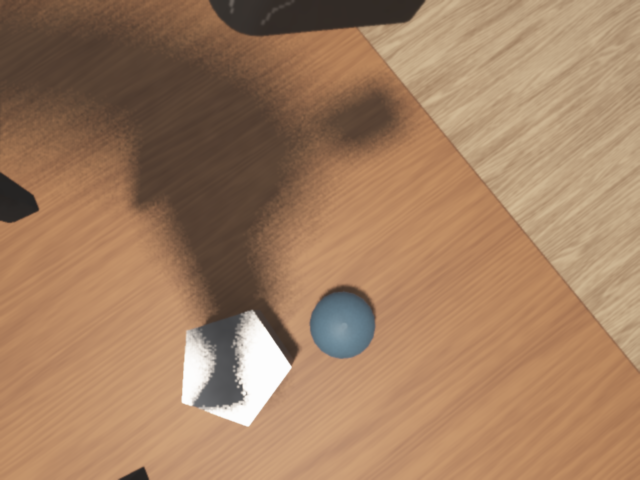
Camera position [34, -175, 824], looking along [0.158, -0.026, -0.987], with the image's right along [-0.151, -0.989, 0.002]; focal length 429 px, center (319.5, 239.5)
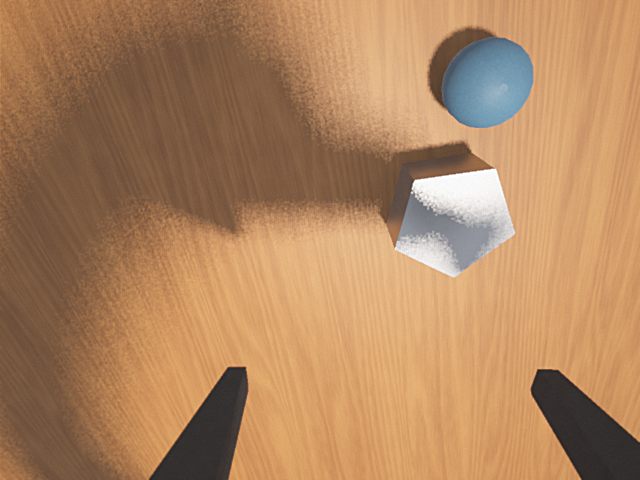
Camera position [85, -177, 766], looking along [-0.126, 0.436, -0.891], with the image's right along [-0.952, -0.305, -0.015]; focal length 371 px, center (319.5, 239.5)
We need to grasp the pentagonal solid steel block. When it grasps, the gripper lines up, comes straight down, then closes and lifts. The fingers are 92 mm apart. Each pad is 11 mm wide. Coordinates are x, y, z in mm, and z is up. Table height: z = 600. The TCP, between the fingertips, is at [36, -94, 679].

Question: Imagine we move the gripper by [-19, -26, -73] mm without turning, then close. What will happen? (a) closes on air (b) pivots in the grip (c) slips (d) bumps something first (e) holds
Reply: e

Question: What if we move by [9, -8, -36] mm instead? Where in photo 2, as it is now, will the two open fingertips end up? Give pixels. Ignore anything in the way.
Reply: [245, 286] and [478, 287]

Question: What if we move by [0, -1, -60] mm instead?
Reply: [271, 275] and [470, 276]

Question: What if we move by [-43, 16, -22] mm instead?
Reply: [351, 384] and [577, 387]

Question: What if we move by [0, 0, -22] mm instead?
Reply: [258, 330] and [503, 332]
